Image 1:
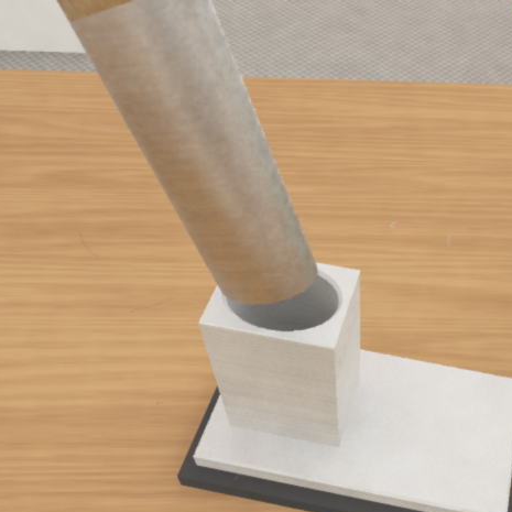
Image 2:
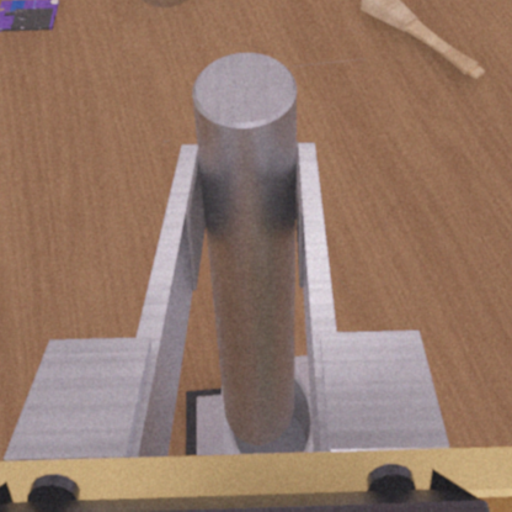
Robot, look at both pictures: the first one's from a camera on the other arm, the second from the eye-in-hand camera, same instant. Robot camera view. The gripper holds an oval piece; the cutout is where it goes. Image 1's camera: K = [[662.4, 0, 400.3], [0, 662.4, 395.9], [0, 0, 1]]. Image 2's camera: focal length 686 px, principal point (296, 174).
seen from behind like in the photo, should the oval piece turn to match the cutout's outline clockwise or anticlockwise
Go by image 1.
anticlockwise
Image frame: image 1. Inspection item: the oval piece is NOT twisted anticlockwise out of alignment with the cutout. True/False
True
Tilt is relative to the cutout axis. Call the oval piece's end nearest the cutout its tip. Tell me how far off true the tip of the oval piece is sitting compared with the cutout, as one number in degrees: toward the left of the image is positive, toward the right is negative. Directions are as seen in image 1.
-14°
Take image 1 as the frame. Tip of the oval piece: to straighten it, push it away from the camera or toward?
Away
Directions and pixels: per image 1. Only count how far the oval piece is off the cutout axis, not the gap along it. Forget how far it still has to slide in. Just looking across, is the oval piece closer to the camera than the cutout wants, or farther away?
closer
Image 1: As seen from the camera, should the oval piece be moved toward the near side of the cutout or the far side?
far
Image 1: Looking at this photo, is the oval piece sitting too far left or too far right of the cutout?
It's sitting too far left.
